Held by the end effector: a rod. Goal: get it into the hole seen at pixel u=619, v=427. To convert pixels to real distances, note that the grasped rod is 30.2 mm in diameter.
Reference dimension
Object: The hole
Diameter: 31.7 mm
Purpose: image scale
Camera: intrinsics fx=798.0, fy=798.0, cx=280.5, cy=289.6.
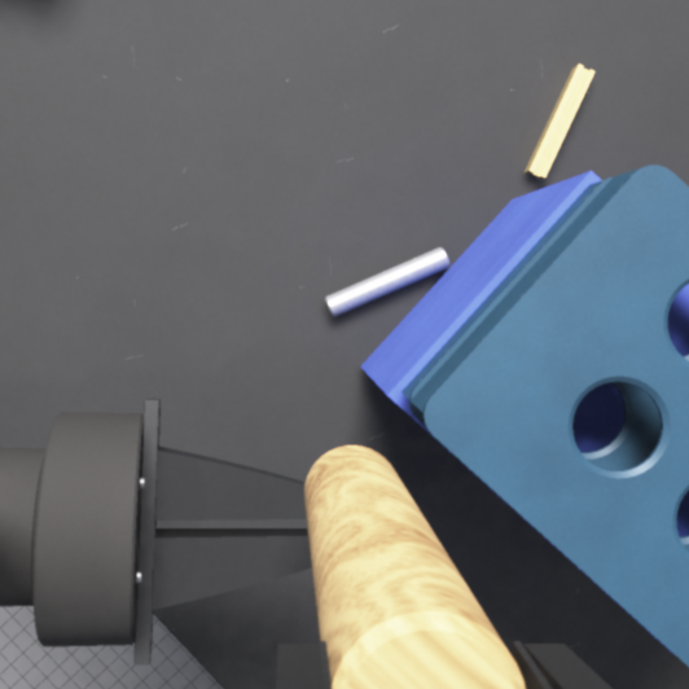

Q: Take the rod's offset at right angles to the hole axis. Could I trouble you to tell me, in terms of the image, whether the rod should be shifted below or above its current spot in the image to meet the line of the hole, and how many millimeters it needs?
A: Above, 15 mm

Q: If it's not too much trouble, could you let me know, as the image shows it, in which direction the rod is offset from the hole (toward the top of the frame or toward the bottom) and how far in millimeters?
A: Toward the bottom of the frame, 15 mm

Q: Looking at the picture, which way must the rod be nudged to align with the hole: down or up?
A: Up

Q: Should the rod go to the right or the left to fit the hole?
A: It should go to the right.
